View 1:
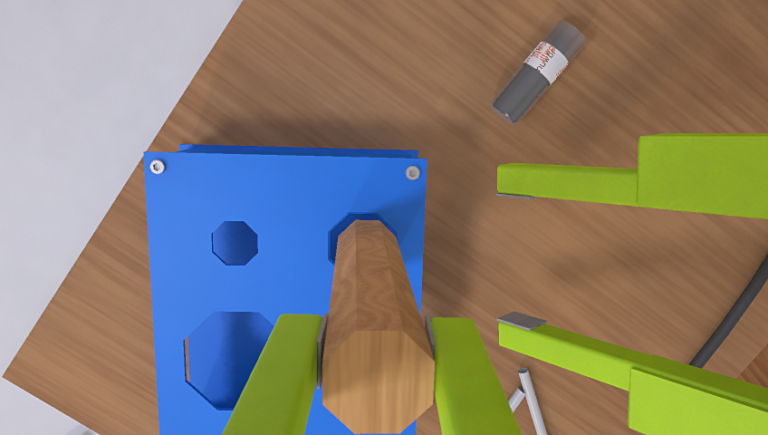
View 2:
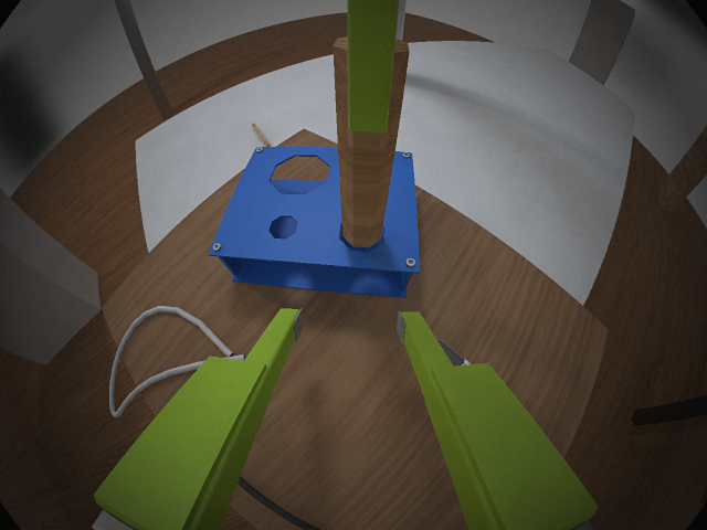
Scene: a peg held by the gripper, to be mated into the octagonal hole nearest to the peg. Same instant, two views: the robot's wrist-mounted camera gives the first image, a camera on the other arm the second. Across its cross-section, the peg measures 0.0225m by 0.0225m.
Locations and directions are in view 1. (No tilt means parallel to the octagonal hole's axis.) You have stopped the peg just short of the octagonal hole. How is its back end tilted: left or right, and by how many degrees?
Right, 2°
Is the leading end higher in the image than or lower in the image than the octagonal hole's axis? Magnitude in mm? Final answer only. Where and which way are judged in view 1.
Higher, 0.2 mm
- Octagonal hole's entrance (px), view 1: [362, 246]
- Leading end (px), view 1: [366, 248]
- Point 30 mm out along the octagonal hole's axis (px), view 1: [361, 267]
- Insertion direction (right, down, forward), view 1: [-0.02, -0.20, 0.98]
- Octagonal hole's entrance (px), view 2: [361, 232]
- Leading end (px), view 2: [362, 231]
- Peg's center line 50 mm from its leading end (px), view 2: [365, 170]
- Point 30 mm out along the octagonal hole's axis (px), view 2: [363, 200]
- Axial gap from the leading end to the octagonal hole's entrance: 4.1 mm
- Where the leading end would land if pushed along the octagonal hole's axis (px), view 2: [362, 234]
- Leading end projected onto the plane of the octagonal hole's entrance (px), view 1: [366, 245]
